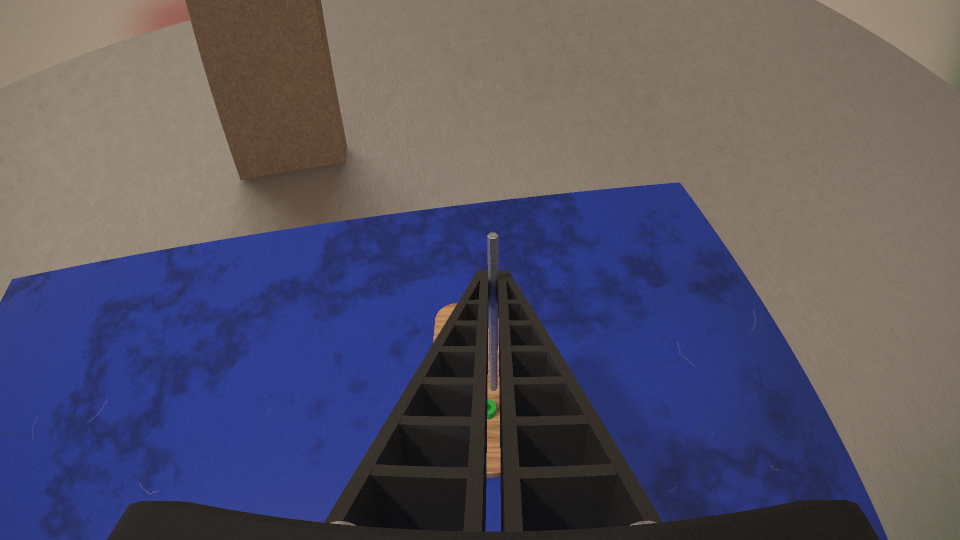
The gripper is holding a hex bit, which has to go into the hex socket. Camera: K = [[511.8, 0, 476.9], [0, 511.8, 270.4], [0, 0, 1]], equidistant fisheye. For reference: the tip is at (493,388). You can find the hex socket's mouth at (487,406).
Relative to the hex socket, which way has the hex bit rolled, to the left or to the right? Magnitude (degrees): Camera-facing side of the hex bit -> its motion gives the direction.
Can't tell exactly from this view: somewhere between 9° left and 28° right. I'd look again from closer, or from another side.
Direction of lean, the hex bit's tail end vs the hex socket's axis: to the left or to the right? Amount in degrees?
0°
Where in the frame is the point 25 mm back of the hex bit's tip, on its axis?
(493,352)
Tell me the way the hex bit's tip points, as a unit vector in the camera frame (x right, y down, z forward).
[0.03, 0.70, 0.71]
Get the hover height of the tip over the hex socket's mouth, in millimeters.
14
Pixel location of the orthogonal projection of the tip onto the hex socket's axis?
(486,389)
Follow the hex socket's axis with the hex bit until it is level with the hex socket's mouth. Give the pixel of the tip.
(493,405)
